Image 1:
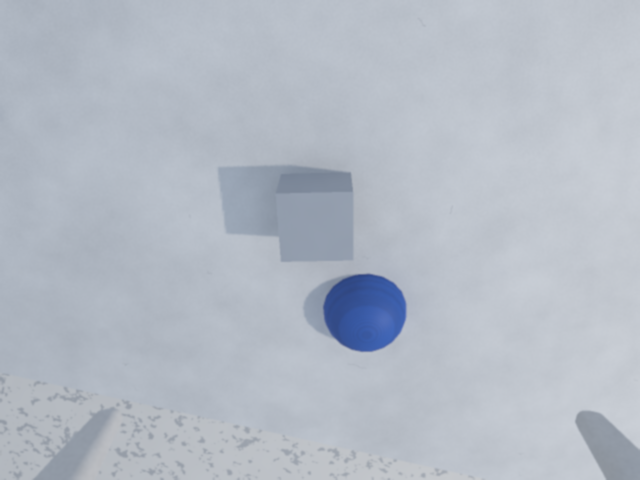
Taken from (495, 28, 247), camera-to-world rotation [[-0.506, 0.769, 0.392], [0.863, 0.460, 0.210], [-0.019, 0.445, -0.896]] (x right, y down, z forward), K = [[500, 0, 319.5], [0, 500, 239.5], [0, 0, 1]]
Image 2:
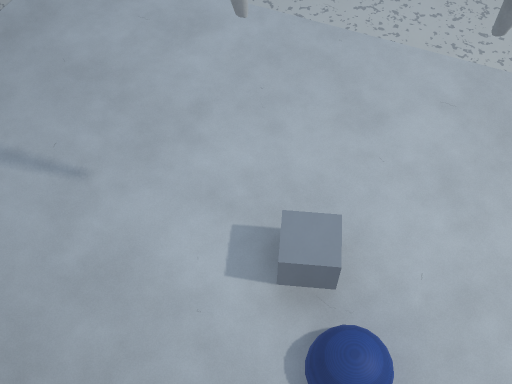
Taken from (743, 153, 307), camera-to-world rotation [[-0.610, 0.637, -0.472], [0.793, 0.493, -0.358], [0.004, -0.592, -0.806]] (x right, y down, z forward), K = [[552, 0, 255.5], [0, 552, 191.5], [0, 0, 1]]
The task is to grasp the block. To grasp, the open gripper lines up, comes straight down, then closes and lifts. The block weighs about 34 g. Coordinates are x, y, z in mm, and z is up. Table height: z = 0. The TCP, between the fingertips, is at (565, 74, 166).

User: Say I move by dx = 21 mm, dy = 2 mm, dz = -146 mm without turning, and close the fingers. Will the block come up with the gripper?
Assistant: Yes

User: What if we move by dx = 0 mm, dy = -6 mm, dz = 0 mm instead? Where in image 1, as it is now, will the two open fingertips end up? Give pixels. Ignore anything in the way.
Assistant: (93, 404) and (552, 406)

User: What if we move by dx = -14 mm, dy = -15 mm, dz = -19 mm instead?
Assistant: (111, 292) and (534, 292)

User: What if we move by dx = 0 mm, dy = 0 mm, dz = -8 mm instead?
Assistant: (135, 388) and (560, 390)

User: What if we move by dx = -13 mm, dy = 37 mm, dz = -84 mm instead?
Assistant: (310, 263) and (576, 263)
